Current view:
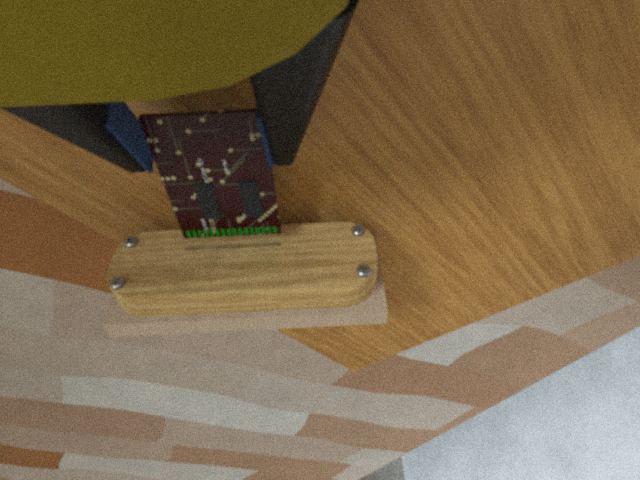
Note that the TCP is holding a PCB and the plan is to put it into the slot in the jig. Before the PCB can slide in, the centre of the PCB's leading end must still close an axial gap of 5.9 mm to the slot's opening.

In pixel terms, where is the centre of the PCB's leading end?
[233, 234]
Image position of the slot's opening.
[233, 246]
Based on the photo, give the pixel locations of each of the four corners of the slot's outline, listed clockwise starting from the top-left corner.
[185, 246], [281, 241], [280, 246], [184, 250]
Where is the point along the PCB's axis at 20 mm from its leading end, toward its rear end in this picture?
[221, 192]
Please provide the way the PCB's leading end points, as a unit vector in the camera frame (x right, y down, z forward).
[0.04, 0.67, 0.74]
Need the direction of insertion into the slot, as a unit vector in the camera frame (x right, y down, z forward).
[0.04, 0.67, 0.74]
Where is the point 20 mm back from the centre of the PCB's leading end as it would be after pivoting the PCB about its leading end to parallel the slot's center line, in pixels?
[221, 192]
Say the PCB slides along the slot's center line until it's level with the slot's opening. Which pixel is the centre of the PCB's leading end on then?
[235, 246]
